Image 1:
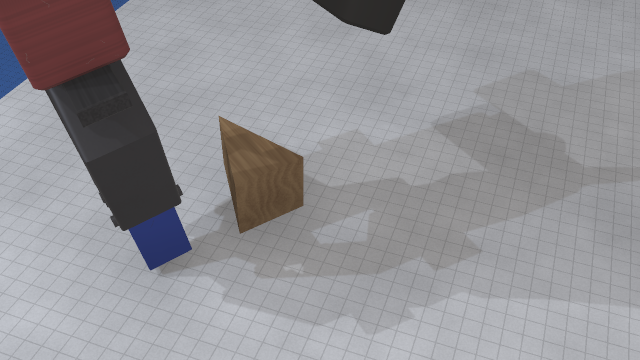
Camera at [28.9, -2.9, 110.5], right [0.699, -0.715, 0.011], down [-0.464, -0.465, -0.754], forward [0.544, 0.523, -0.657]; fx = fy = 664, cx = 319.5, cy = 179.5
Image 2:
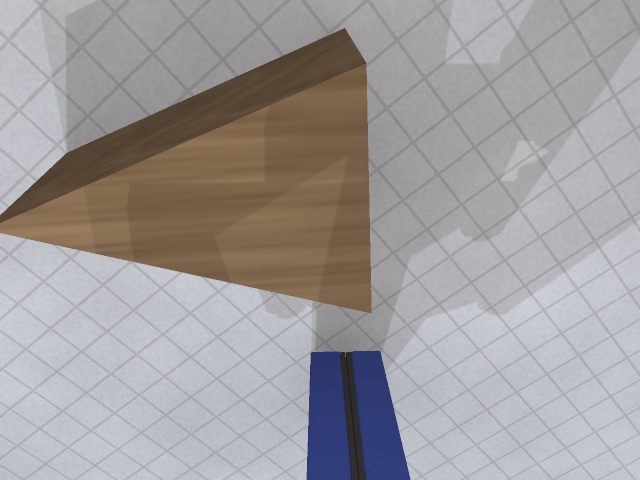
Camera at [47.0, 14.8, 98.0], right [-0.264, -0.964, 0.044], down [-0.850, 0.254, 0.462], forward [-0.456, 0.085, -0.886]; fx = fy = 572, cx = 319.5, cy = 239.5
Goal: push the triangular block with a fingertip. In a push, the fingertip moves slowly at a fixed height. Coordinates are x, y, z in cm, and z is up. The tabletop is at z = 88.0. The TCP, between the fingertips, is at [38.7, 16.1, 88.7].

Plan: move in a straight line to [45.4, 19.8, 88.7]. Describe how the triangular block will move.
It slides, and turns clockwise by about 20° (seen from above).

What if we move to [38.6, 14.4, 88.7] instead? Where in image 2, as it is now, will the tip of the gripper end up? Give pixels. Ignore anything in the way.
[423, 370]
